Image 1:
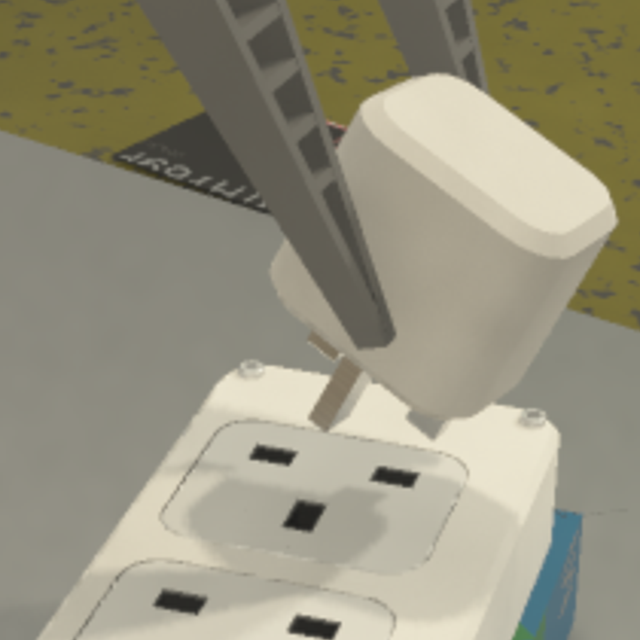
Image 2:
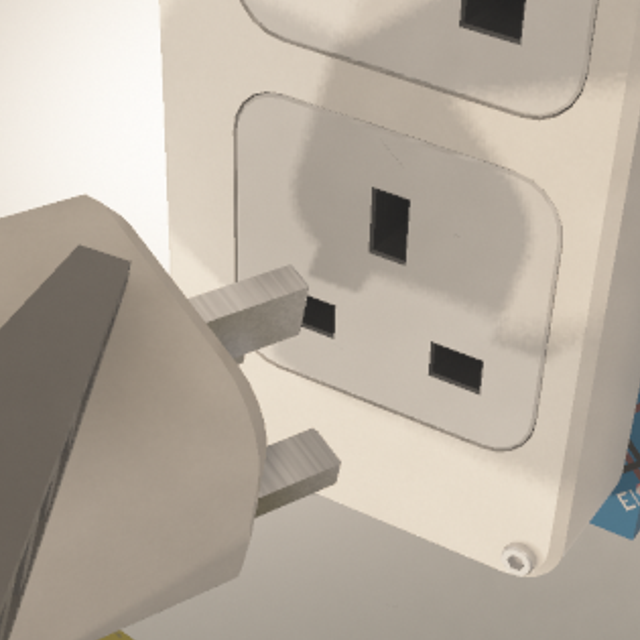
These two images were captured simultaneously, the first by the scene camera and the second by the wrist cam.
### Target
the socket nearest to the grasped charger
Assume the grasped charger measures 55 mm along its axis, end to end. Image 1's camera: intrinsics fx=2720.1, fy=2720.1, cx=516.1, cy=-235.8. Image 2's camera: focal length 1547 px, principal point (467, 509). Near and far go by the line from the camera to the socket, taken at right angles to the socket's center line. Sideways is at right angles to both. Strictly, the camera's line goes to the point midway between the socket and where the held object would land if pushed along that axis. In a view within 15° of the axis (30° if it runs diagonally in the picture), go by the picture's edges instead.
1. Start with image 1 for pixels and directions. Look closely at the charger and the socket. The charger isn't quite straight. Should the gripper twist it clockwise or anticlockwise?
anticlockwise
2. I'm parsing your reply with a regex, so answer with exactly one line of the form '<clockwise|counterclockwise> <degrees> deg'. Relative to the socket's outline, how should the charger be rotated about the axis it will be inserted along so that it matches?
counterclockwise 14 deg
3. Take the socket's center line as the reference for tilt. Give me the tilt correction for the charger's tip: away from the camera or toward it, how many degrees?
Toward the camera, 5°
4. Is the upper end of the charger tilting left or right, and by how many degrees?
Right, 24 degrees
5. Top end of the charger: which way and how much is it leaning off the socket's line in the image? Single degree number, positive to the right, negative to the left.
24°
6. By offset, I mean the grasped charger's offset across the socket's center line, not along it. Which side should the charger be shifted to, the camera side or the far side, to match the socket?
The camera side, 1.1 mm.
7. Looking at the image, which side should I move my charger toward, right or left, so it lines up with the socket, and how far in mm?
Left, 4.3 mm
